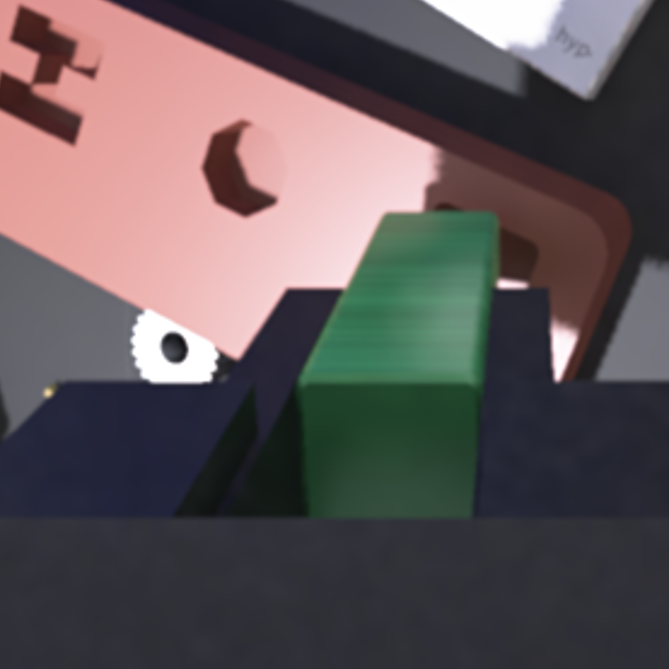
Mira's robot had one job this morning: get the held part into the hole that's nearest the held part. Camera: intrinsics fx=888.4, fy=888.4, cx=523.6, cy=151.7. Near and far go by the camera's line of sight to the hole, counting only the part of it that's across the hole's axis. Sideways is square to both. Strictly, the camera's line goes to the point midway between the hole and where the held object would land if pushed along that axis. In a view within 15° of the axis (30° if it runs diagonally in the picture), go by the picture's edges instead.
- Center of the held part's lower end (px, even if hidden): (440, 265)
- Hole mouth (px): (468, 275)
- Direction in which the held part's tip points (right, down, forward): [0.00, -0.24, 0.97]
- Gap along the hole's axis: 0.66 cm
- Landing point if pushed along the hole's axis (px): (454, 258)
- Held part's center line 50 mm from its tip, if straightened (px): (283, 346)
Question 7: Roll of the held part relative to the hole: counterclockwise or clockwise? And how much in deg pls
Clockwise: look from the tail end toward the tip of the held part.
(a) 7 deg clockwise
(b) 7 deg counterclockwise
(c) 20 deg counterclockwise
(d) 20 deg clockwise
c
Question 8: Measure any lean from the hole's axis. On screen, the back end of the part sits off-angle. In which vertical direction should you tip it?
Up
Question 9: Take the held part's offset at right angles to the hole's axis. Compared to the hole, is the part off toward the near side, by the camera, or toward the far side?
Toward the far side, 0.9 mm.
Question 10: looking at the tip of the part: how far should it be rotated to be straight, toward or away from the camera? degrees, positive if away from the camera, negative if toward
-9°
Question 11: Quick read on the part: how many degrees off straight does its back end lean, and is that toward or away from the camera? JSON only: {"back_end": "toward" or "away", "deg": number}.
{"back_end": "toward", "deg": 9}
